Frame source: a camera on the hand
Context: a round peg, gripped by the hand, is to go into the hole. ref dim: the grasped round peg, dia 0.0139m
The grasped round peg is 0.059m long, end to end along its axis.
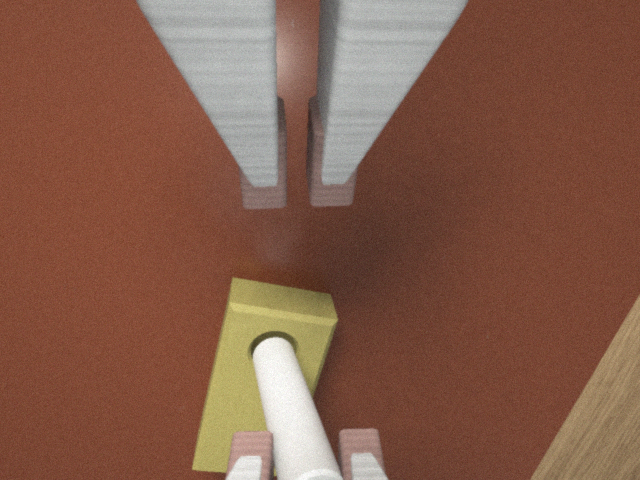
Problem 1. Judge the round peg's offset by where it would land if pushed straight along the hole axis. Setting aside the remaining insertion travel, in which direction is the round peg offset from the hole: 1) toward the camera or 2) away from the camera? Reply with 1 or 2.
1
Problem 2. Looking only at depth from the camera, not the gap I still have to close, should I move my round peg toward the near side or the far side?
Toward the far side.
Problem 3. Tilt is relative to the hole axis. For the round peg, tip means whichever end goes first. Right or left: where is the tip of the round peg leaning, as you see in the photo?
left
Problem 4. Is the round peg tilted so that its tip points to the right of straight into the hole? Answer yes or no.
no
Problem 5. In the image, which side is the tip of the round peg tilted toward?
Left
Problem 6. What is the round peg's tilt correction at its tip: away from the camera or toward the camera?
The tip needs 6° toward the camera.
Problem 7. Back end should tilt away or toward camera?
away
